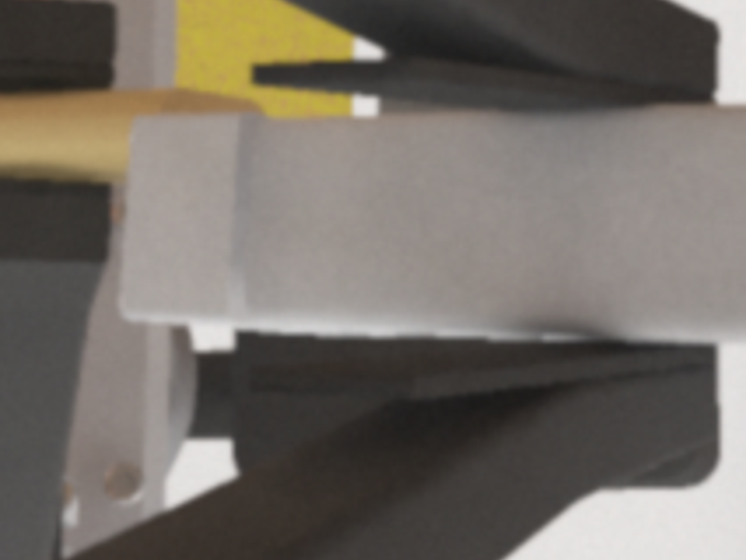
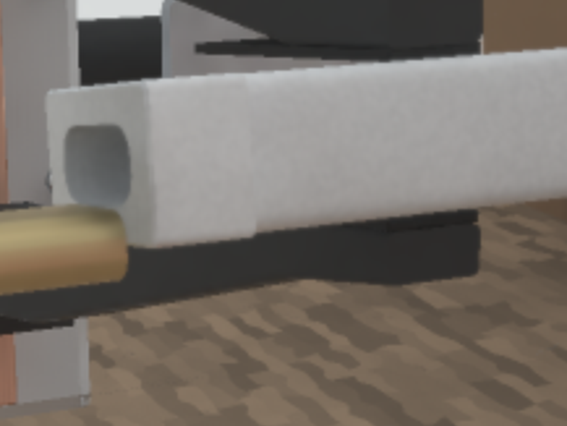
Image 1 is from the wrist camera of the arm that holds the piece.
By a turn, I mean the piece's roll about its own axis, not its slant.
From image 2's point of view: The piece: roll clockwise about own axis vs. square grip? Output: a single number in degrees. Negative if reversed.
-5

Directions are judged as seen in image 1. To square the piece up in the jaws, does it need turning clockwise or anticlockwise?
anticlockwise
